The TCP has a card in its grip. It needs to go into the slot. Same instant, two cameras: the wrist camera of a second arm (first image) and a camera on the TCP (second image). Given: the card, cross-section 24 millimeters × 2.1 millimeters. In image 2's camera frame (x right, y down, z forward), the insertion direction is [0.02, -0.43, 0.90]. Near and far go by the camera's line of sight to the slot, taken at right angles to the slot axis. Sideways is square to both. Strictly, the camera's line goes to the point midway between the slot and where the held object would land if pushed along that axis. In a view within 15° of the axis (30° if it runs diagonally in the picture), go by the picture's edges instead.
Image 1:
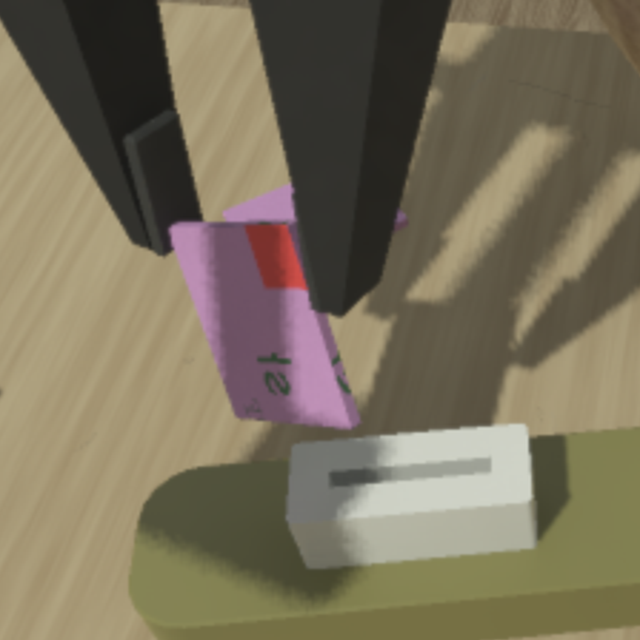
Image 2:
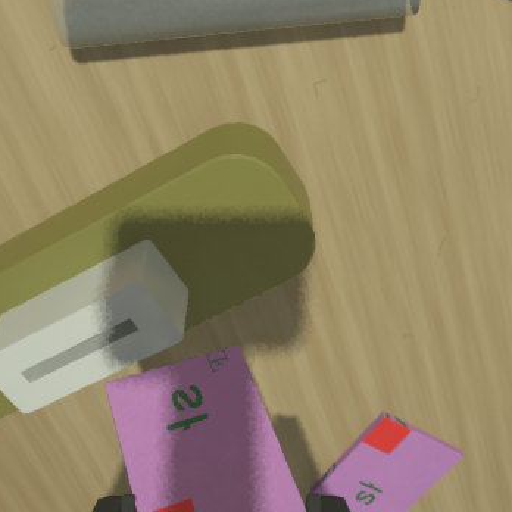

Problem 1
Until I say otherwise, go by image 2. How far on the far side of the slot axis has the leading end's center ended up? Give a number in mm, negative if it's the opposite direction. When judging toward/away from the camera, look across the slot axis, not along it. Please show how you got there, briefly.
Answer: Image 2: leading end at (173, 365), slot at (78, 351)
Image 1: leading end at (297, 421), slot at (410, 472)
Let g be the gap along the axis, d the offset away from image 2's camera, and s the offset to the right in image 2
s ≈ 17.0 mm
In image 2 it looks -1.9 mm out along the axis: 0.67 g + 0.74 d - 0.07 s = -1.9
In image 1 it looks -14.4 mm across the axis (right is positive): 0.83 d - 0.55 s = -14.4
Solving: g = 5.7 mm, d = -6.1 mm
Answer: -6.1
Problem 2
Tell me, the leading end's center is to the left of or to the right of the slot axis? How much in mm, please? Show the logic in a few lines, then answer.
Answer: Leading end at (173, 365), slot at (78, 351)
Gap along the axis ≈ 5.5 mm
Pushed straight in, it lands at (176, 344)
Its miss has a component of 93.9 px right
Scale that way ≈ 5.53 px/mm
Offset = 93.9 / 5.53 = 17.0 mm
Answer: Right, 17.0 mm
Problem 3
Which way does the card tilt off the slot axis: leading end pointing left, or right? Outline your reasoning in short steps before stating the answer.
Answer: Leading end at (173, 365)
20 mm back along its center line: (210, 477)
If it were straight, that would be at (161, 458)
The difference has a component of 55.2 px right
At about 6.54 px/mm, that's 55.2 / 6.54 = 8.4 mm
Its back end leans asin(8.4 / 20) = 25° that way, so its leading end points left
Answer: Left
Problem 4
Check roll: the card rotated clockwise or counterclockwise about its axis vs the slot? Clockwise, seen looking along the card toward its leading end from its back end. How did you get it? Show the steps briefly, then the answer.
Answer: Across its leading end, its midline runs from (105, 385) to (238, 347)
Matched to the slot, that would run from (117, 399) to (231, 330)
So it's rolled about 32° clockwise
Answer: Clockwise
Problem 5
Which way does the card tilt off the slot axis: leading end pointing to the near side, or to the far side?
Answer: Near side
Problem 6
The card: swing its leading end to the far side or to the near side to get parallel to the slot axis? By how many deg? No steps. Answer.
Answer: Far side, 15°
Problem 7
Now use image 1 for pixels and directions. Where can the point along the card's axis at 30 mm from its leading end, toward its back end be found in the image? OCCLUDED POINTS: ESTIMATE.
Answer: (234, 236)
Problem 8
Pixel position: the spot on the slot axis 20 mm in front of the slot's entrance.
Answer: (389, 393)
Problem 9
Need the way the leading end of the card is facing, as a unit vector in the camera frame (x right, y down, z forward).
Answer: [0.18, 0.89, 0.42]
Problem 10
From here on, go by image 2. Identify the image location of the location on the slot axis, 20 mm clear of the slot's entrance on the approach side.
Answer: (51, 437)
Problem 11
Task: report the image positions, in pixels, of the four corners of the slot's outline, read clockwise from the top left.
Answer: (20, 372), (130, 318), (139, 329), (29, 382)
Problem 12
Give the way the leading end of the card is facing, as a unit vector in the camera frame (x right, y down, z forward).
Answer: [-0.33, -0.68, 0.65]
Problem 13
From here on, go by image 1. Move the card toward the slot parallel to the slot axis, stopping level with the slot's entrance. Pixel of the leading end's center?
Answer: (304, 441)
